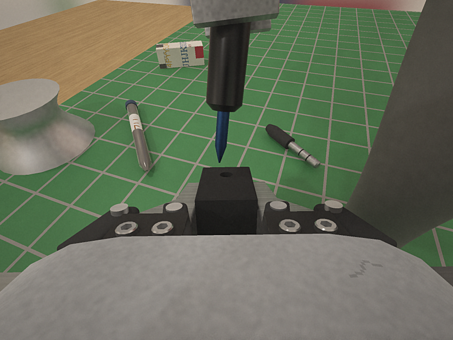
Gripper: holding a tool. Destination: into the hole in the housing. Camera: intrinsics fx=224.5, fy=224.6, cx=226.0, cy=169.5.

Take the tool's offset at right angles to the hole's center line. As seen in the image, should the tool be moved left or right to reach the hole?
Right
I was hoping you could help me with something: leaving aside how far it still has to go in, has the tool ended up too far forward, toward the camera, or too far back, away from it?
forward
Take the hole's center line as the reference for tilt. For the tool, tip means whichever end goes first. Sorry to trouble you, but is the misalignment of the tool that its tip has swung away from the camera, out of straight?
No
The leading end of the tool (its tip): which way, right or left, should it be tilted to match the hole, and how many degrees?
Right, 6°
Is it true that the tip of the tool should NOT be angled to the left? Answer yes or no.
yes
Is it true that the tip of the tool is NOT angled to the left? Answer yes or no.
no
